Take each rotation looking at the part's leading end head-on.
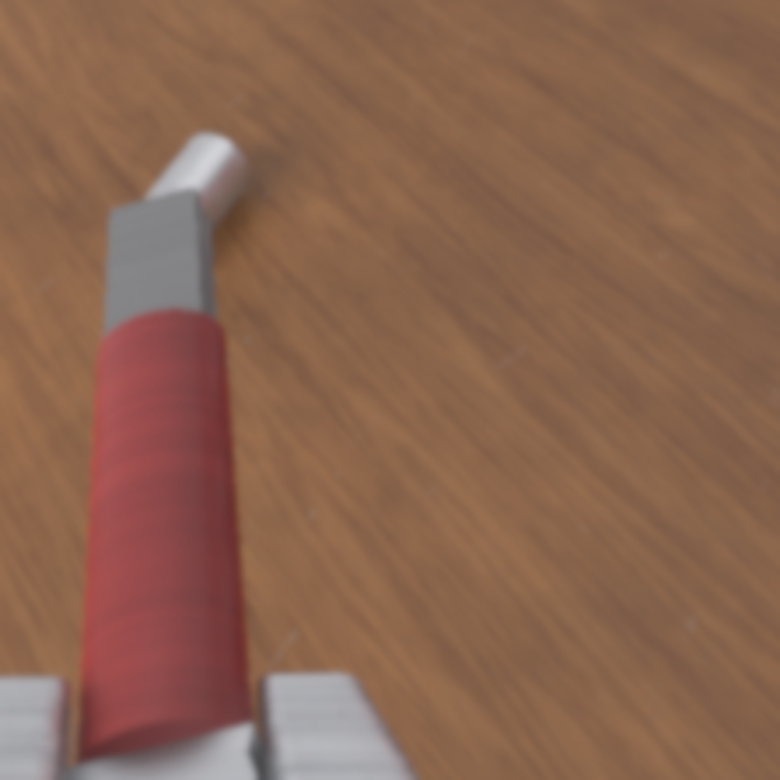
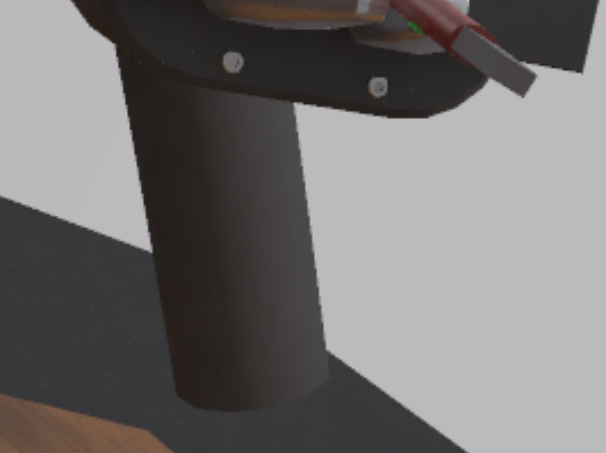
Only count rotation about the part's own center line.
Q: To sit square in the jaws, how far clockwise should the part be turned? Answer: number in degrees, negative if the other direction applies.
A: -18.7

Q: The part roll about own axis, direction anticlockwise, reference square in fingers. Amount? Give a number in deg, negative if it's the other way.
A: -18.7
